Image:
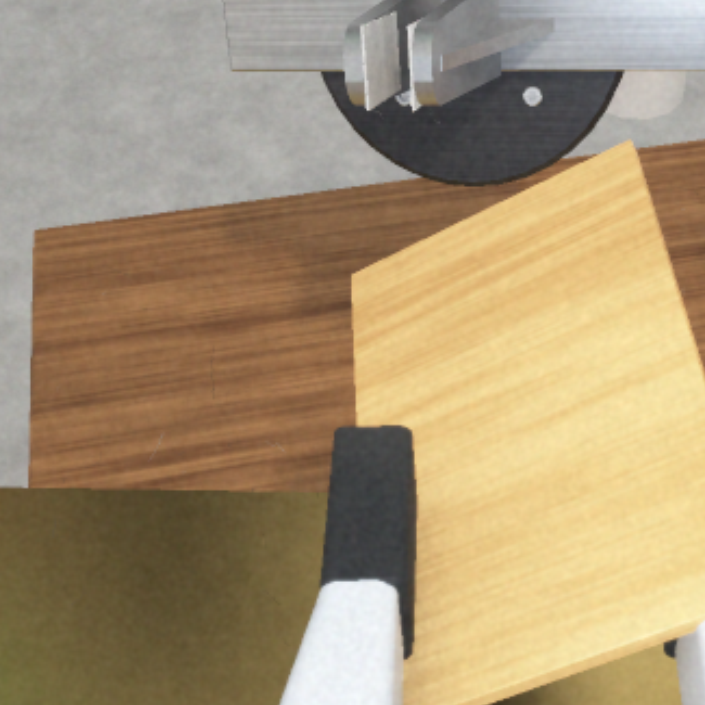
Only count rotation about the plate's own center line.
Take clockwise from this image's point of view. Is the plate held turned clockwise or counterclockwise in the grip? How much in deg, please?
counterclockwise, 28°

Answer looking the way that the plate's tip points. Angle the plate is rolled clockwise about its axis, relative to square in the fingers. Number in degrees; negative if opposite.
-28

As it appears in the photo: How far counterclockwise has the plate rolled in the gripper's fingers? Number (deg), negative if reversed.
28

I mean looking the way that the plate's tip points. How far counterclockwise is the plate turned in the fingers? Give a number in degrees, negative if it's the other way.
28
